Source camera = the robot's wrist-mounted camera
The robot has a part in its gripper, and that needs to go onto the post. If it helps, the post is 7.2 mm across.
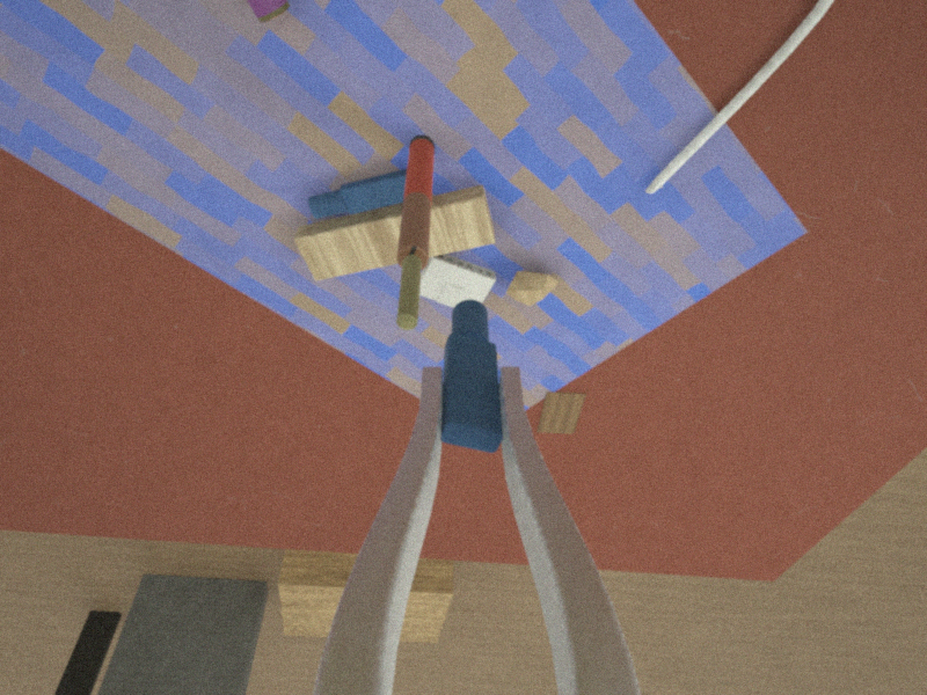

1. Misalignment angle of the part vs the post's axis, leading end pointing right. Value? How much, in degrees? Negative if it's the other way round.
+1.0
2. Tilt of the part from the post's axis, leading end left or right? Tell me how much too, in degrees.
1.0° right
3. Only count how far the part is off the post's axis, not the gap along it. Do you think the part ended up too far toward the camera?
Yes
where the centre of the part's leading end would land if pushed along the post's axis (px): (469, 309)
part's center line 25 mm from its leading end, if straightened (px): (471, 369)
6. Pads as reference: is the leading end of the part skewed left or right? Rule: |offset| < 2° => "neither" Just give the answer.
neither
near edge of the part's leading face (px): (470, 298)
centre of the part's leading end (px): (469, 314)
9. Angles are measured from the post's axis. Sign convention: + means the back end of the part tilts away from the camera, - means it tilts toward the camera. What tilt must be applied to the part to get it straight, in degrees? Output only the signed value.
+7.6
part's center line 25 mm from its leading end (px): (470, 361)
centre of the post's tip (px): (406, 325)
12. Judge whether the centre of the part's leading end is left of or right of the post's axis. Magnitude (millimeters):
20.6 mm right
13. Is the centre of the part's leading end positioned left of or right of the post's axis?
right
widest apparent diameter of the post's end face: 12 px
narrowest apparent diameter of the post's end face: 9 px
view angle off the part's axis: 33.3°
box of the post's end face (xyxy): [400, 321, 412, 329]
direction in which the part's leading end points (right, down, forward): [0.00, -0.59, 0.80]
